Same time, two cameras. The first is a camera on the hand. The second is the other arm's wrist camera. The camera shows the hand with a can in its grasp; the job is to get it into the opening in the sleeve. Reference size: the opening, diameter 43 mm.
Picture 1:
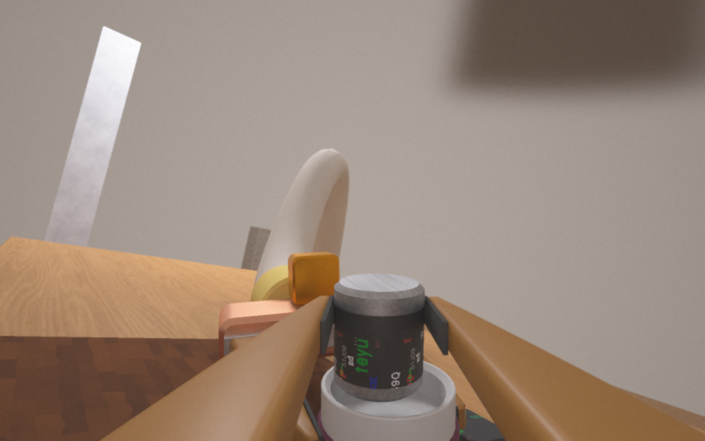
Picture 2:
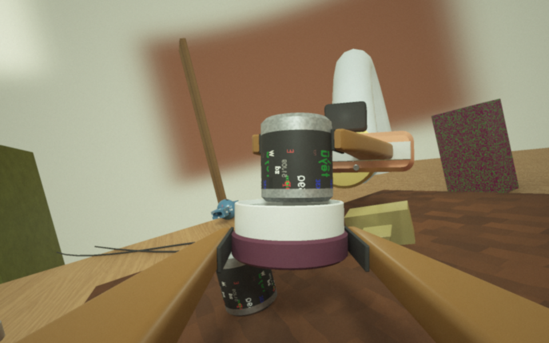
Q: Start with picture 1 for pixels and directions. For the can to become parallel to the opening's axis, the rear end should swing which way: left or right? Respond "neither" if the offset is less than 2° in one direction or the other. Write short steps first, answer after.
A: Leading end at (377, 381)
30 mm back along its center line: (378, 302)
If it were straight, that would be at (378, 301)
The difference has a component of 0.7 px right
At about 2.71 px/mm, that's 0.7 / 2.71 = 0.3 mm
Its rear end leans asin(0.3 / 30) = 1° that way, so its leading end points left
So: neither
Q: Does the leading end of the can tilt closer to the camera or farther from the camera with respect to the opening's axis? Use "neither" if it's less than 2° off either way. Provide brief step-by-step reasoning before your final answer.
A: Leading end at (377, 381)
30 mm back along its center line: (378, 302)
If it were straight, that would be at (378, 301)
The difference has a component of 0.3 px closer to the camera
At about 0.72 px/mm, that's 0.3 / 0.72 = 0.4 mm
Its rear end leans asin(0.4 / 30) = 1° that way, so its leading end points farther from the camera
So: neither
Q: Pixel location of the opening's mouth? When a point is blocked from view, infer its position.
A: (387, 380)
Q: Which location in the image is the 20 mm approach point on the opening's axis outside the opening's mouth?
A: (387, 328)
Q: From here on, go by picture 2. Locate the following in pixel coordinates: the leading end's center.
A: (296, 200)
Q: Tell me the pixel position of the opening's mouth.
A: (288, 201)
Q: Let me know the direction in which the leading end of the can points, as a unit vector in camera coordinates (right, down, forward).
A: [0.01, 1.00, -0.05]
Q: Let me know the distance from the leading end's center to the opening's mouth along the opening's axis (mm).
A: 0.4 mm
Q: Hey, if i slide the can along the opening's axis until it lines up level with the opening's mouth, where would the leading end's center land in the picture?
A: (296, 201)
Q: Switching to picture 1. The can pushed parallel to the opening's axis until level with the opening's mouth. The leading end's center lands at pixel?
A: (377, 382)
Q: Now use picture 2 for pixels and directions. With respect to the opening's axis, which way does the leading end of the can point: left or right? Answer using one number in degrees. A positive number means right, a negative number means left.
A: 0
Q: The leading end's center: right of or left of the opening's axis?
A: right
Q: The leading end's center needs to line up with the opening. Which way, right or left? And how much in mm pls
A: left, 3.8 mm
